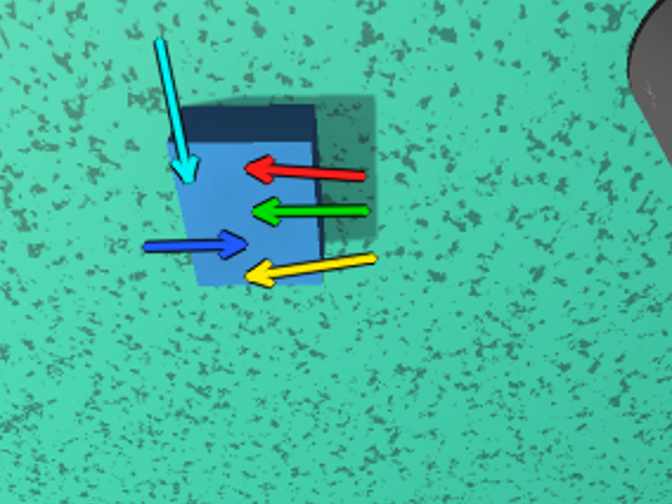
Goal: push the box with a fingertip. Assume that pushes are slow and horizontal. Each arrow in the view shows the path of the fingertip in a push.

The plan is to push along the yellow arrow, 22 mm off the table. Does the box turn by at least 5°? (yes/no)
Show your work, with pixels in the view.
The push goes from (372, 258) to (250, 276).
In the view, it goes mostly left.
The center of mass is at (254, 198). Projected to the push's height, it's at (252, 207).
The push's line passes below the center of mass.
Pushing left, below the center of mass, turns it clockwise.
Answer: yes
